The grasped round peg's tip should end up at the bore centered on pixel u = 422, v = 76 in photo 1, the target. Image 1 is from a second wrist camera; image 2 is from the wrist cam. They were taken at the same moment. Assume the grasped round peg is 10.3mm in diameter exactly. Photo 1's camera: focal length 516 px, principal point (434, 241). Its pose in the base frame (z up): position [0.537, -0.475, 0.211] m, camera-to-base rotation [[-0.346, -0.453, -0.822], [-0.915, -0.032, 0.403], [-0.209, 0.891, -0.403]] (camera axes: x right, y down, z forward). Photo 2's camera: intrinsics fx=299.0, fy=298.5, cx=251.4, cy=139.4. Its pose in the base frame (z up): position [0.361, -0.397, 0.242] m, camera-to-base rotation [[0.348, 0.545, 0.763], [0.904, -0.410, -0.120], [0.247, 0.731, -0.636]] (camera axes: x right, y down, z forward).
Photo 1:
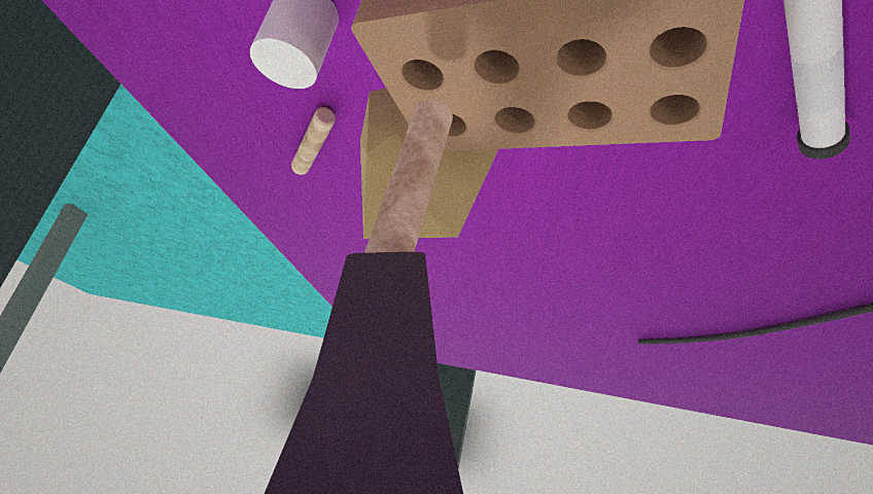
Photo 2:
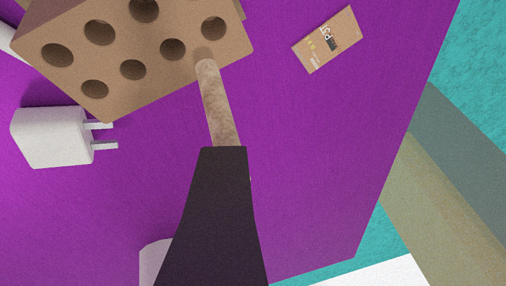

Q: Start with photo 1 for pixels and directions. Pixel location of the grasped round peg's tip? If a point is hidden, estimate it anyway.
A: (434, 112)

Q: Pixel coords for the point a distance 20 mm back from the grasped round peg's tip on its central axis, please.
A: (416, 168)

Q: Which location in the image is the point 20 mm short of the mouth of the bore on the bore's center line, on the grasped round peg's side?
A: (406, 131)

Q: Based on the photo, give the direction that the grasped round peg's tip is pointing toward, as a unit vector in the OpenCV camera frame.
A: [0.22, -0.82, 0.52]

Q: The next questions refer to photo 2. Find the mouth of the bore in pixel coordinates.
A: (214, 29)

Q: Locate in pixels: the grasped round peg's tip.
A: (206, 66)

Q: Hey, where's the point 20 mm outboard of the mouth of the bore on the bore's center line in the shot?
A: (221, 52)

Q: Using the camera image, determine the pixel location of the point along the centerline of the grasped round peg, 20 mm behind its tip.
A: (214, 98)

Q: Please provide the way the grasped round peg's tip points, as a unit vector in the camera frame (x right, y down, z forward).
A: [-0.26, -0.81, 0.52]

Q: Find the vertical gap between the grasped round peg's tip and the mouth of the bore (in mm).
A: 18

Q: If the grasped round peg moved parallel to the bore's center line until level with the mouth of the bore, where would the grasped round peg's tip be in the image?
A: (200, 45)

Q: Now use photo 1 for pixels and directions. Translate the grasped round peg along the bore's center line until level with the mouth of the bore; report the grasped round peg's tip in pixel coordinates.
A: (447, 62)

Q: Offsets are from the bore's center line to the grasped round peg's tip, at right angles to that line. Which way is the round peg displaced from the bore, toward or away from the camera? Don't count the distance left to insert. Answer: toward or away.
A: toward

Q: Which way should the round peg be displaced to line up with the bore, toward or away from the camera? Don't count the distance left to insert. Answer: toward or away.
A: away

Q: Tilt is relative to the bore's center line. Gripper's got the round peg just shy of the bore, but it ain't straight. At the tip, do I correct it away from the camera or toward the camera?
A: Toward

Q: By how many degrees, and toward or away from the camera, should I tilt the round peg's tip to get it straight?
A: 8 degrees, toward the camera.
